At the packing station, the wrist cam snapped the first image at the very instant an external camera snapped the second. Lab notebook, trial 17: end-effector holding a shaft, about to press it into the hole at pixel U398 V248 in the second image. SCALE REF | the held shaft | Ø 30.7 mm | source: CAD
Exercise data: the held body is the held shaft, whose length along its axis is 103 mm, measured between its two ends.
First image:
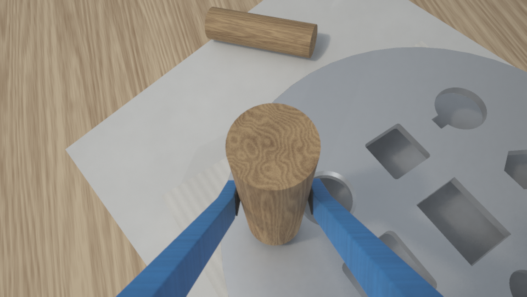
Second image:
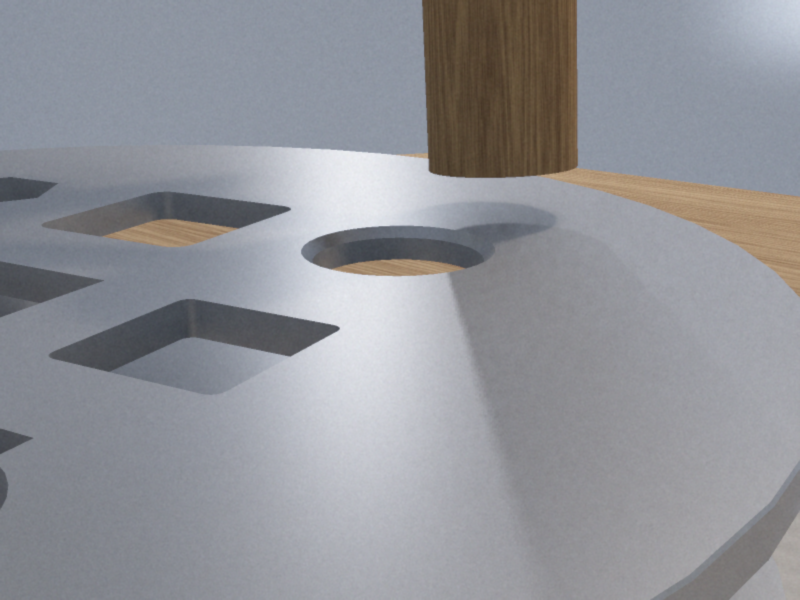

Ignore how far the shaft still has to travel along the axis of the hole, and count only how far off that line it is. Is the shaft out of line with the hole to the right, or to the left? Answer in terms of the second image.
right

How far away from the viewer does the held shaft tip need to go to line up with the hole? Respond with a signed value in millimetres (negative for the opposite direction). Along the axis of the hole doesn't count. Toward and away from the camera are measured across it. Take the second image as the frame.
-29.2

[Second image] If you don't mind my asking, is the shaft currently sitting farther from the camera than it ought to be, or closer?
farther

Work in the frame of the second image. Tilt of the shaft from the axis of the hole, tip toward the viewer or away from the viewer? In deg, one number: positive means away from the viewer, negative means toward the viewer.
-4

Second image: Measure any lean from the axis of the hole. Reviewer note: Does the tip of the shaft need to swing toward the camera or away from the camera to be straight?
The tip needs to swing 4° away from the camera.

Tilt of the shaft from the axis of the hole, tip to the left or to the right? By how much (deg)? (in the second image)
2 degrees right
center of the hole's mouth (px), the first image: [326, 197]
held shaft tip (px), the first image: [274, 218]
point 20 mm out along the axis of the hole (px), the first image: [330, 185]
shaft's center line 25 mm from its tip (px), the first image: [274, 206]
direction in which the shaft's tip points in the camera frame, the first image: [0.03, 0.40, 0.92]
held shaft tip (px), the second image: [502, 167]
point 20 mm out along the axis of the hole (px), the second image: [397, 141]
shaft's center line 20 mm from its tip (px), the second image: [500, 69]
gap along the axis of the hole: 9.6 mm
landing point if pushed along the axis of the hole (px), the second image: [501, 213]
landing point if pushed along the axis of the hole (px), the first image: [274, 223]

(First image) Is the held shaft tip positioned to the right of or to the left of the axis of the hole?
left

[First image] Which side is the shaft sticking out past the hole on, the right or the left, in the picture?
left
